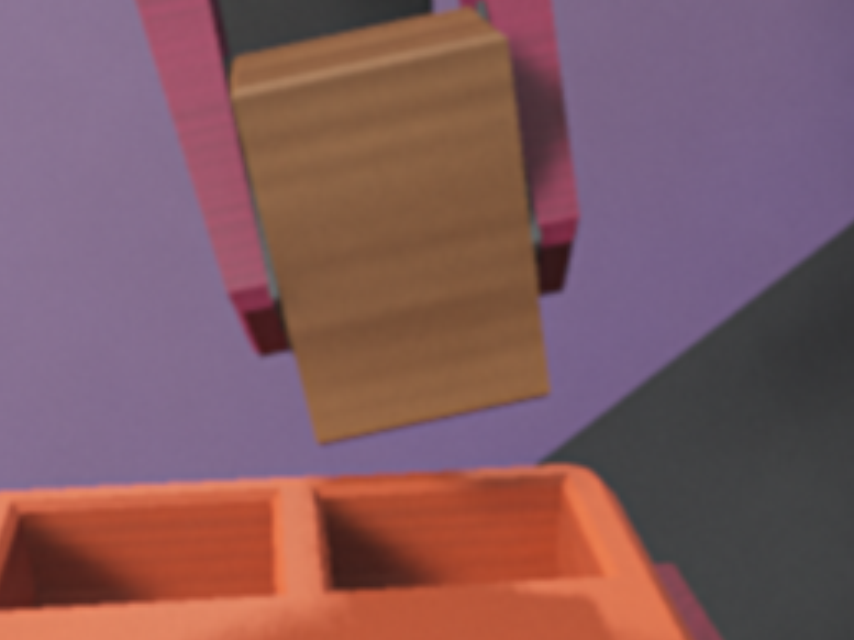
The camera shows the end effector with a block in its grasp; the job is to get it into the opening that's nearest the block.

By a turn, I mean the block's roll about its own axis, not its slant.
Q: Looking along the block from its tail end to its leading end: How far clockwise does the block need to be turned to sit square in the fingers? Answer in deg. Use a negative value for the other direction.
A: 0

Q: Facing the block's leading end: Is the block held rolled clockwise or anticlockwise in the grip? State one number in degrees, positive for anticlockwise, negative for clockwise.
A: 0
